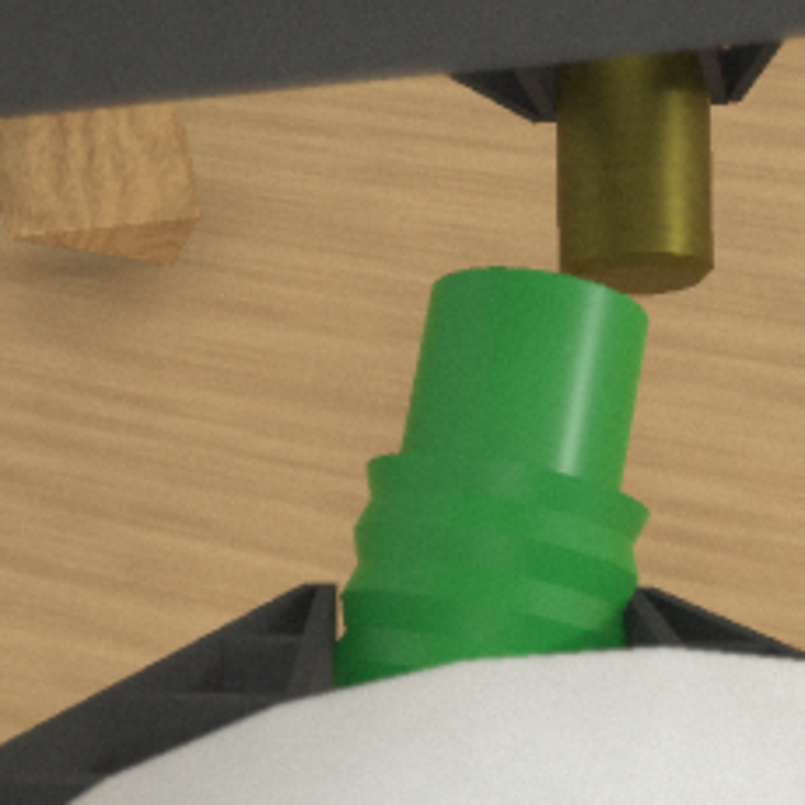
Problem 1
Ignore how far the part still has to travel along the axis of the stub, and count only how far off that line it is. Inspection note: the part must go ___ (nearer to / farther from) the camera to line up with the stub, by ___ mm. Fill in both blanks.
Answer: Farther from, 29.1 mm

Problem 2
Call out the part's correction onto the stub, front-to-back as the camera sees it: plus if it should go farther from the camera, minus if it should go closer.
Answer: +29.1 mm

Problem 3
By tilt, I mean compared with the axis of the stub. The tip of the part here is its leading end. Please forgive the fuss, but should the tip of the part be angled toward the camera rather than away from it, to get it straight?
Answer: Yes

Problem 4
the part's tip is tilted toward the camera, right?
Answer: no

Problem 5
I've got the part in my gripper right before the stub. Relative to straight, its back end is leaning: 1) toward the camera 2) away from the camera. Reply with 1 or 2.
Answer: 1

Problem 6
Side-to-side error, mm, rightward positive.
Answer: -10.3 mm

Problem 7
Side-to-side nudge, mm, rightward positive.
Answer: 10.3 mm

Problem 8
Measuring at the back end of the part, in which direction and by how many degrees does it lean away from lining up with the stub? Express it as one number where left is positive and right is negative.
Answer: +10°

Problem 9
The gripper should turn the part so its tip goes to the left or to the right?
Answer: So the tip goes to the left.
